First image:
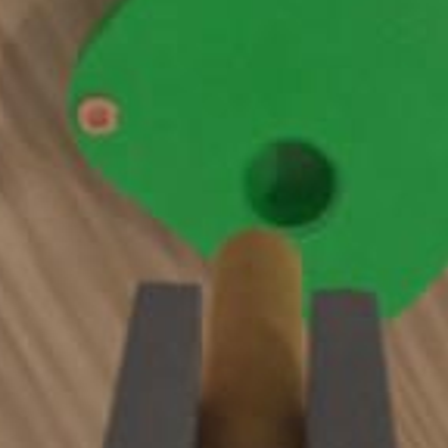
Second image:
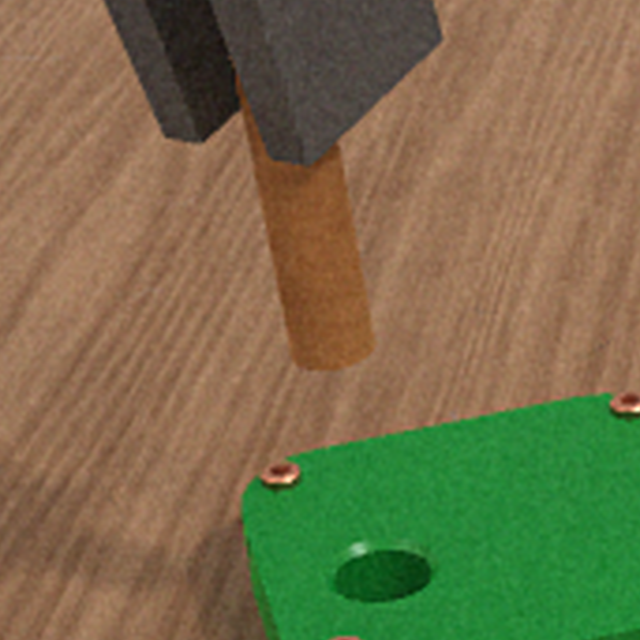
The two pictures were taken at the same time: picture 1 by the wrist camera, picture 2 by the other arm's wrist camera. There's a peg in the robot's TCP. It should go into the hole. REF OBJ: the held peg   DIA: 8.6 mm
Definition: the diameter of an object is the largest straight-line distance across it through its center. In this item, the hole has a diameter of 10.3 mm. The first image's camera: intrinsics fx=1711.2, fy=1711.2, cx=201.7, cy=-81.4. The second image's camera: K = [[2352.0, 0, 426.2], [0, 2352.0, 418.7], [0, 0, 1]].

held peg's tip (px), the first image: [257, 268]
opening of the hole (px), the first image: [289, 187]
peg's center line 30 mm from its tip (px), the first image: [251, 438]
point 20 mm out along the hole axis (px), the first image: [296, 262]
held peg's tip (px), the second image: [333, 349]
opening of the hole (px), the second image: [381, 569]
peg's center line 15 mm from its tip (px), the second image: [307, 215]
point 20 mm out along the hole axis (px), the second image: [360, 402]
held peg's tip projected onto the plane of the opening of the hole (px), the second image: [360, 552]
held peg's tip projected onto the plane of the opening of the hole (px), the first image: [253, 175]
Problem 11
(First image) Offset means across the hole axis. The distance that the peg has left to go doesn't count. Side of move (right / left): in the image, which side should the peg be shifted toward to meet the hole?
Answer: Right
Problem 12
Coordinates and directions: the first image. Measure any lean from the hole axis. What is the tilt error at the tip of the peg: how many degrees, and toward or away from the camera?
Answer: 2° toward the camera
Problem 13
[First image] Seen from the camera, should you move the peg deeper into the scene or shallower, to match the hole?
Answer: Deeper
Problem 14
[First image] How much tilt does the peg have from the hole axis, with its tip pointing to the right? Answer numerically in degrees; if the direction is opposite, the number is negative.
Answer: 2
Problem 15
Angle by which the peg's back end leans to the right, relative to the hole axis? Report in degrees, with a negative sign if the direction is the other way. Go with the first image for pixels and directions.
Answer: -2
